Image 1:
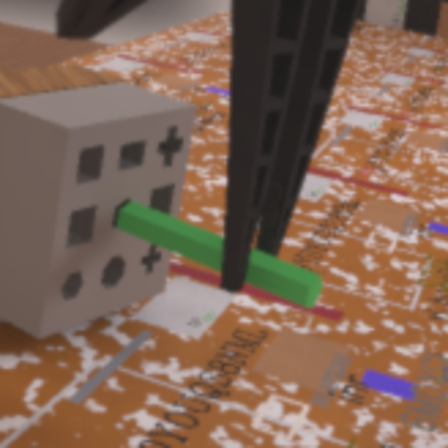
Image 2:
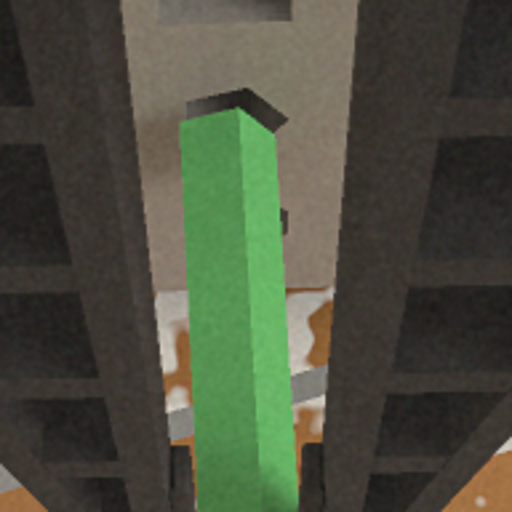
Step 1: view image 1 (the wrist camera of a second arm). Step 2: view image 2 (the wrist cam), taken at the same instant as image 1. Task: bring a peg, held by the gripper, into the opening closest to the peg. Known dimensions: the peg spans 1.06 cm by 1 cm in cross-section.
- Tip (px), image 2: [222, 137]
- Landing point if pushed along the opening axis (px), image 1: [121, 214]
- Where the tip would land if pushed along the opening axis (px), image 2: [222, 119]
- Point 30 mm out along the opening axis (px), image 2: [235, 380]
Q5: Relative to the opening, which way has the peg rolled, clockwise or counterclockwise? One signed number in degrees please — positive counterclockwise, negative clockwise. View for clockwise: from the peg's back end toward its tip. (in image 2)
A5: -1
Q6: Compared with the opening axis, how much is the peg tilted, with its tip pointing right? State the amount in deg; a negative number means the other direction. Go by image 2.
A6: -2
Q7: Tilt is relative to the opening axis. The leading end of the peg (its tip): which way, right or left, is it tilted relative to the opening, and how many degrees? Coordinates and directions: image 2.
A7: Left, 2°
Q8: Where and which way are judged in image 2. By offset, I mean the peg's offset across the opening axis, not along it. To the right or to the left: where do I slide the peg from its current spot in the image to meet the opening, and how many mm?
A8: To the right, 1 mm
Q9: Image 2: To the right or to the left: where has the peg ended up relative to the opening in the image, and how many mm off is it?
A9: To the left, 1 mm
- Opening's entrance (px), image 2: [231, 121]
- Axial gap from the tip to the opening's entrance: 2 mm
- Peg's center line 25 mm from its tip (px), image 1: [187, 241]
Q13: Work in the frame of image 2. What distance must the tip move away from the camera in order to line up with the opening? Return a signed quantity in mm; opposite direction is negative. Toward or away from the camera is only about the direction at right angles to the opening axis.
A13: 0
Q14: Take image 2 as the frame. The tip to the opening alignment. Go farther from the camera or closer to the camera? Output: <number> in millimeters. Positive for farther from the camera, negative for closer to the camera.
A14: 0
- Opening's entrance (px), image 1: [122, 215]
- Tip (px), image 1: [126, 216]
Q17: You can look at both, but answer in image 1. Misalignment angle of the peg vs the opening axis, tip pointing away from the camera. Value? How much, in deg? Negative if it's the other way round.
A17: -2
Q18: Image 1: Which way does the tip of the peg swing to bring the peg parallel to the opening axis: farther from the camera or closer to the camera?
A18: Farther
